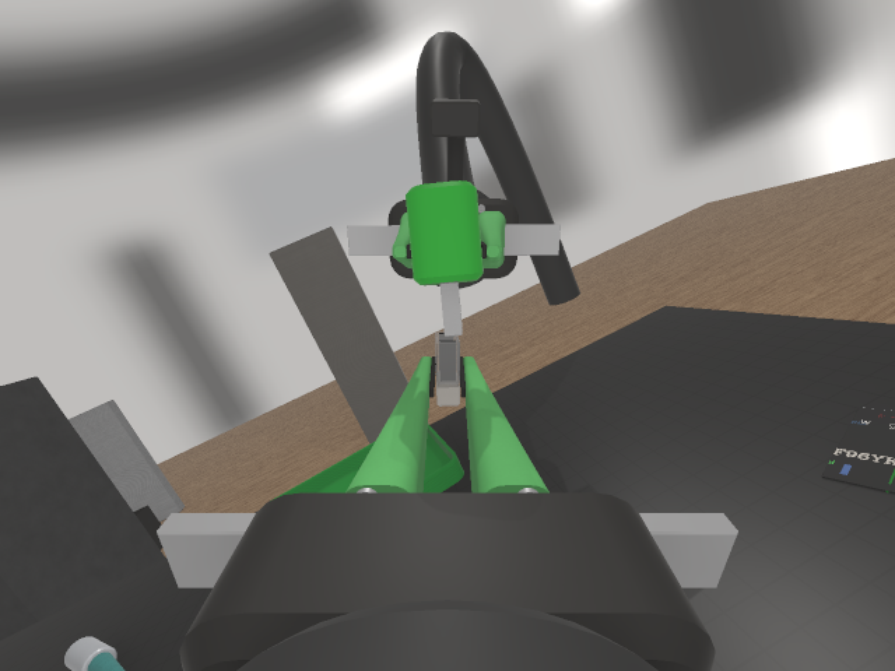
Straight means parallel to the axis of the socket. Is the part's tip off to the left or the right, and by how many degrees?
The right, 5°

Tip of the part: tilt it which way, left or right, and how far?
5° to the left

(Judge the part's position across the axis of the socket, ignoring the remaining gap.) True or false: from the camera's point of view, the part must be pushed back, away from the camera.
True

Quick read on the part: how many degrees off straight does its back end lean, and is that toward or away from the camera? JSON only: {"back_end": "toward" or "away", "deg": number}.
{"back_end": "away", "deg": 10}

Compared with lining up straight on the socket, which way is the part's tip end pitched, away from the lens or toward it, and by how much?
Toward the lens, 10°

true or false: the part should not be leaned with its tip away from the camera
false

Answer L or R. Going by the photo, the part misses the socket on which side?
R

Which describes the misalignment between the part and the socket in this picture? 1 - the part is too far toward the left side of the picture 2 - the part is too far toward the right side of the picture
2

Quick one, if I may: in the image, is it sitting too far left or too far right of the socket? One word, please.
right
